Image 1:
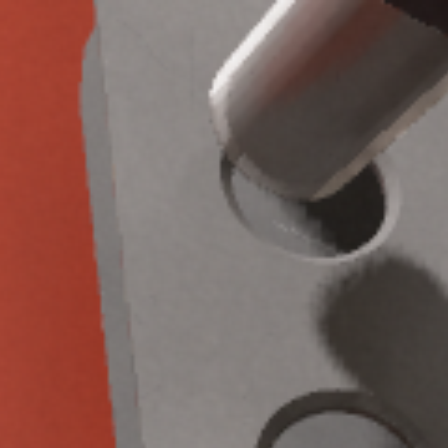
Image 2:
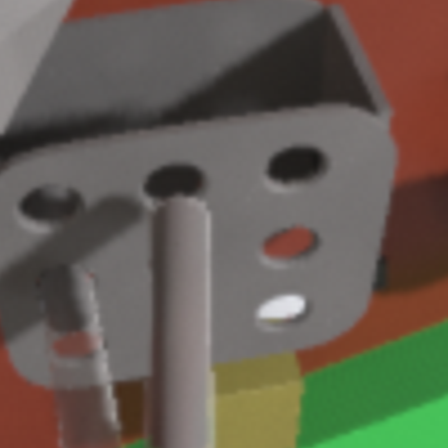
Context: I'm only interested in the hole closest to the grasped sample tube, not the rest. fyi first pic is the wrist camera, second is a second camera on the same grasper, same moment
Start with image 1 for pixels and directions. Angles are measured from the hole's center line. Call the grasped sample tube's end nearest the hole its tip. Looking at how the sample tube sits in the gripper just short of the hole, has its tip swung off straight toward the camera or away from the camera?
Its tip has swung 8° away from the camera.

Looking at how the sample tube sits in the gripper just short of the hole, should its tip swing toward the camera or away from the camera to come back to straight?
Its tip should swing 8° toward the camera.

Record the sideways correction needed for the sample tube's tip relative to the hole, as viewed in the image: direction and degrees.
Right, 15°

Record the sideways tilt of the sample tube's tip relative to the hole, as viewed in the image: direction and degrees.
Left, 15°

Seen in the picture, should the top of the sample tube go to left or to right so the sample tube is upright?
left

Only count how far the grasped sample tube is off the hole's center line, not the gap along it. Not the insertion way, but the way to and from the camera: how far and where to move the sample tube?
1.2 mm farther from the camera

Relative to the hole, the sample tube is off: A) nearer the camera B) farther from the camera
A

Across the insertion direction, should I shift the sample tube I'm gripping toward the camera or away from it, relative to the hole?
I should shift it away from the camera.

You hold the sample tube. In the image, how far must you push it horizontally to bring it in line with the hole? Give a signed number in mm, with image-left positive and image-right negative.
-2.8 mm

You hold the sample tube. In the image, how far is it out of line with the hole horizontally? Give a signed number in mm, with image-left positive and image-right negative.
+2.8 mm

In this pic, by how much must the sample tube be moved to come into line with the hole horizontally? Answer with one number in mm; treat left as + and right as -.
-2.8 mm
